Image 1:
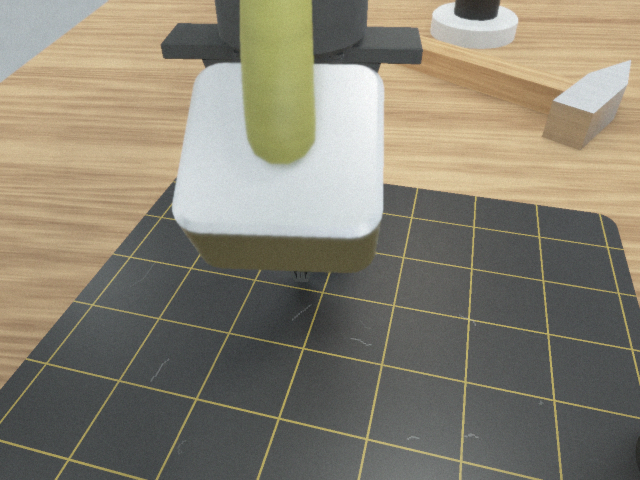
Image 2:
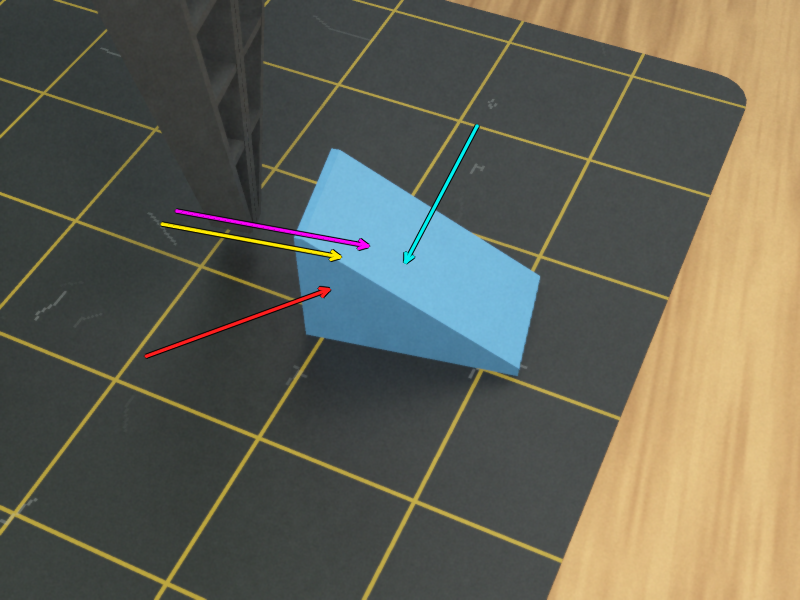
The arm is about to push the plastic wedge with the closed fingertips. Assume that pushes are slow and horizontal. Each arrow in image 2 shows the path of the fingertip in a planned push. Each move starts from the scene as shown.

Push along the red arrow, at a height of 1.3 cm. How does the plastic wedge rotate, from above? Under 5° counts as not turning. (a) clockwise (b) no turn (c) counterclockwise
b

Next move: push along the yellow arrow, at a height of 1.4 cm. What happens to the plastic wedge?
It slides along with almost no turn.
